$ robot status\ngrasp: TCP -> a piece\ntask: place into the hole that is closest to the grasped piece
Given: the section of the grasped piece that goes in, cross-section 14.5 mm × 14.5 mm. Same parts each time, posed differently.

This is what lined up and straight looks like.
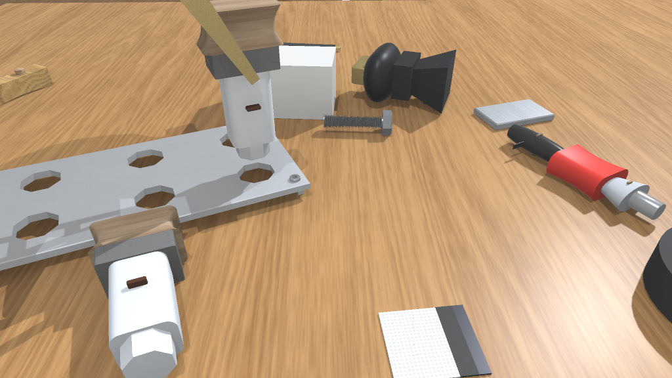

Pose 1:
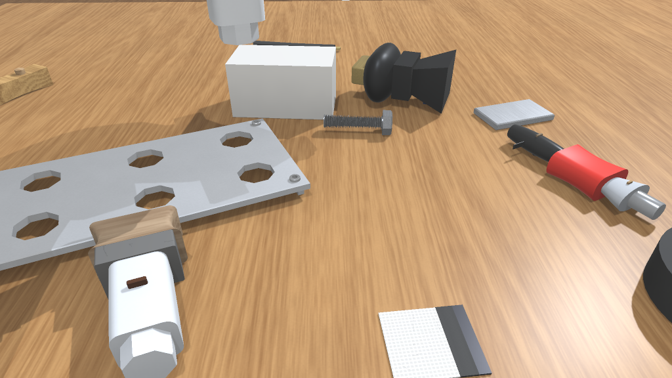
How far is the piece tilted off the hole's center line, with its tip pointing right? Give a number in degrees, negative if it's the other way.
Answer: 0
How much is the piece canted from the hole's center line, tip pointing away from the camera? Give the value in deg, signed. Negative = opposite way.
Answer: 0
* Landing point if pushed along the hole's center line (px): (256, 172)
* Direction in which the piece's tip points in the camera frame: [0.00, 0.81, 0.58]
